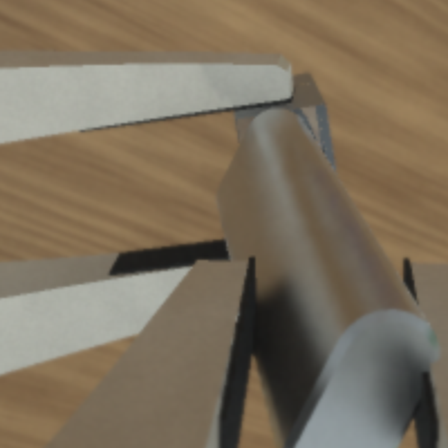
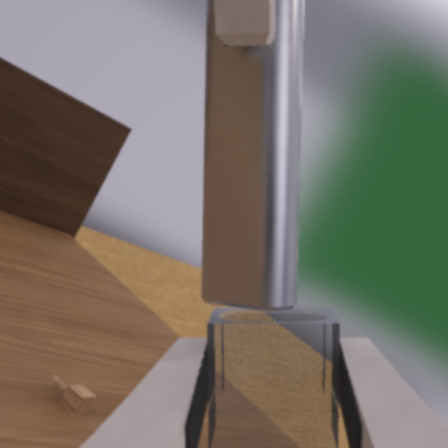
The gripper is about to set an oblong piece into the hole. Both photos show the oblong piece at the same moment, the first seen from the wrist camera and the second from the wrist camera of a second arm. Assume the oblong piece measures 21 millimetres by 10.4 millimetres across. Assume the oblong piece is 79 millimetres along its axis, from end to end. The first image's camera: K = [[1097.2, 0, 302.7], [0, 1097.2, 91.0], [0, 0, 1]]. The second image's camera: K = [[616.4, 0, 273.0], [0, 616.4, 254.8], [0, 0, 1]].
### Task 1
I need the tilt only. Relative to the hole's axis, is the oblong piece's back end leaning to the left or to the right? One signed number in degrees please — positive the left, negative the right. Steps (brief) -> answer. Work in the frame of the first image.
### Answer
Leading end at x=262, y=166
50 mm back along its center line: x=311, y=289
If it were straight, that would be at x=286, y=285
The difference has a component of 24.0 px to the right
At about 8.49 px/mm, that's 24.0 / 8.49 = 2.8 mm
Its back end leans asin(2.8 / 50) = 3° that way, so its leading end points to the left
Answer: -3

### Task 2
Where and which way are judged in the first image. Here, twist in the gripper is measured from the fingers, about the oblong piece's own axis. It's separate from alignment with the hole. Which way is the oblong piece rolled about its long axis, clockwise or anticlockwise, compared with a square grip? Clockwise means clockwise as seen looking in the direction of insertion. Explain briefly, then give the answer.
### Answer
Across its leading end, its midline runs from x=236, y=218 to x=288, y=114
Square in the fingers, that would run from x=262, y=222 to x=261, y=109
So it's rolled about 27° clockwise
Answer: clockwise

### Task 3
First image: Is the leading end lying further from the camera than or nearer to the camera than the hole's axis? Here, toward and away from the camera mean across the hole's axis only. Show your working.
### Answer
The first image: leading end at x=262, y=166, hole at x=292, y=186
The second image: leading end at x=247, y=304, hole at x=273, y=315
Let g be the gap along the axis, d the offset away from the first image's camera, and s the offset to the right in the first image
s ≈ -4.1 mm
In the first image it looks -4.3 mm out along the axis: 0.31 g + 0.95 d + 0.04 s = -4.3
In the second image it looks 2.1 mm out along the axis: 0.98 g + 0.02 d + 0.21 s = 2.1
Solving: g = 3.1 mm, d = -5.4 mm
Answer: nearer

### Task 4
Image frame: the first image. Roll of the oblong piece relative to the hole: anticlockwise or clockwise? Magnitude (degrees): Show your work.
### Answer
Across its leading end, its midline runs from x=236, y=218 to x=288, y=114
Matched to the hole, that would run from x=271, y=221 to x=252, y=110
So it's rolled about 35° clockwise
Answer: 35° clockwise

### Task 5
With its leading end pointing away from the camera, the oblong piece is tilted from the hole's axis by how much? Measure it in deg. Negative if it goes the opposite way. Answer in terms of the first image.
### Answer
-2
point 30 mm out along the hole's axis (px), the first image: x=310, y=249
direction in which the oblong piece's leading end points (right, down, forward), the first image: [-0.15, -0.22, 0.96]
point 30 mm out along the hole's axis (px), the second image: x=273, y=167
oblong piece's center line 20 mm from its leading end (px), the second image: x=249, y=203
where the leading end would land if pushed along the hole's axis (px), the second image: x=247, y=320
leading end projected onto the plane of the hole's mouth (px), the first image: x=261, y=161
